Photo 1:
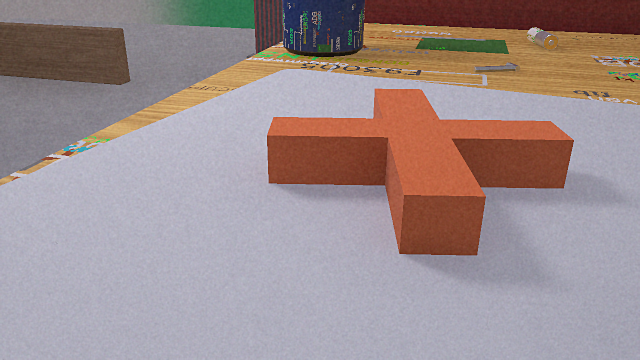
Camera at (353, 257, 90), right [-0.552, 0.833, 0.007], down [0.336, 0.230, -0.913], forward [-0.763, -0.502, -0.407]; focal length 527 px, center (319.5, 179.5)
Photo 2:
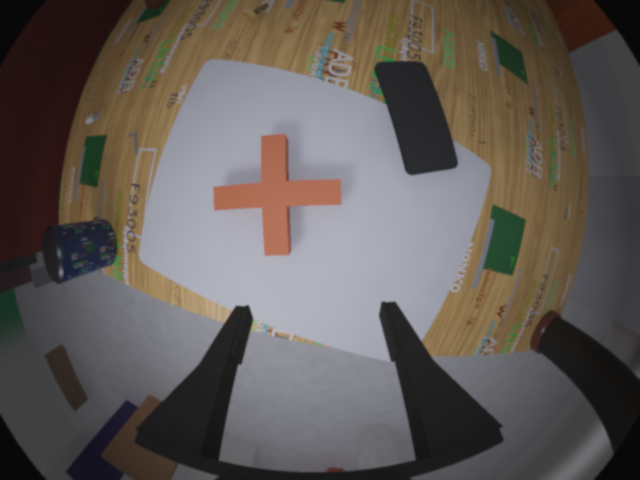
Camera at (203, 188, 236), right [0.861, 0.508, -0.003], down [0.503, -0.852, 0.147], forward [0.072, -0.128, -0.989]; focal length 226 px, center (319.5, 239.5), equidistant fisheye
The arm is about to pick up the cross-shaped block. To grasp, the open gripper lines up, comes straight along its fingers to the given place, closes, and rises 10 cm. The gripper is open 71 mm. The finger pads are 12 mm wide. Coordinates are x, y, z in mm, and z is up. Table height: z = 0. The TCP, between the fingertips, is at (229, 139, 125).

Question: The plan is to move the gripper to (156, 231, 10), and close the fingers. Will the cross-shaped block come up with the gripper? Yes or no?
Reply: No

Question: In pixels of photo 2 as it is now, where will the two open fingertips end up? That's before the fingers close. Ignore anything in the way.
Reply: (267, 150) and (336, 146)

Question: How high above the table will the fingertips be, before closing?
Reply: 10 mm

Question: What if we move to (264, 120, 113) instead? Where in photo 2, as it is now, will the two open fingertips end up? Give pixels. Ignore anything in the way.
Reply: (293, 349) and (399, 342)

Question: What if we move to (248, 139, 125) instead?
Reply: (281, 328) and (405, 321)
